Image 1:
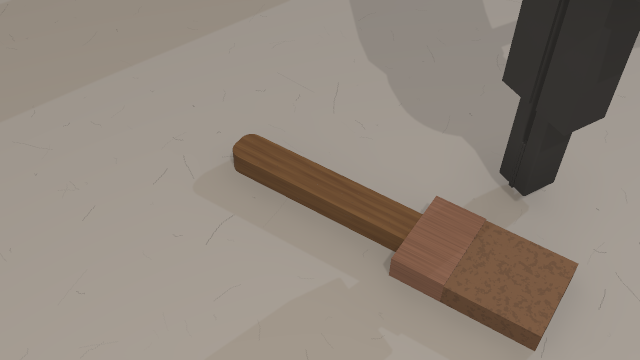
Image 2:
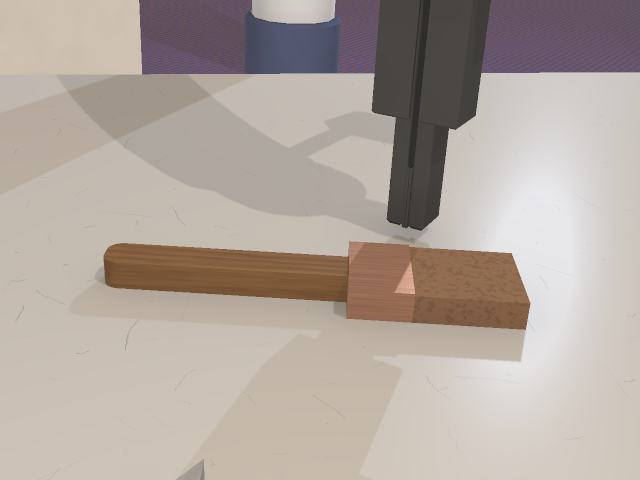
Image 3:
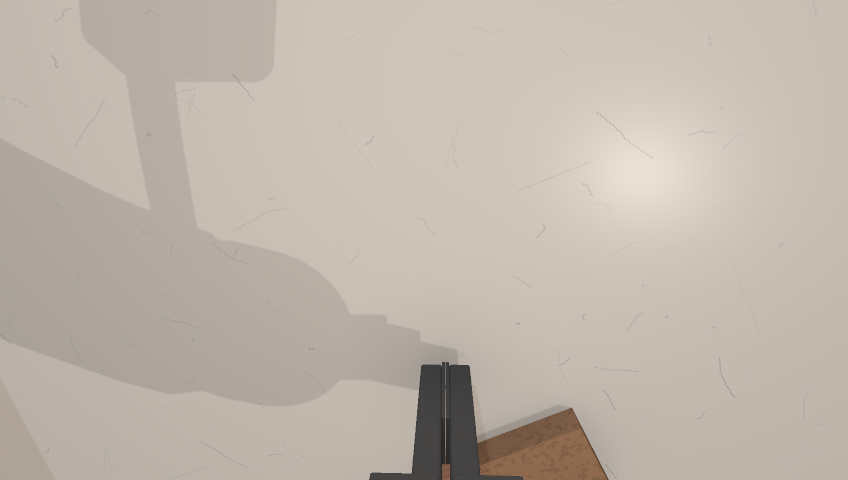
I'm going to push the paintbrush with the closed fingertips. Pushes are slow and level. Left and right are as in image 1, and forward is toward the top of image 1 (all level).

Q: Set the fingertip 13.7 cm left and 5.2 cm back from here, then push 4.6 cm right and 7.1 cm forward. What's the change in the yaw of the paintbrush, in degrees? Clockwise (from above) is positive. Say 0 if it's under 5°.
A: 27
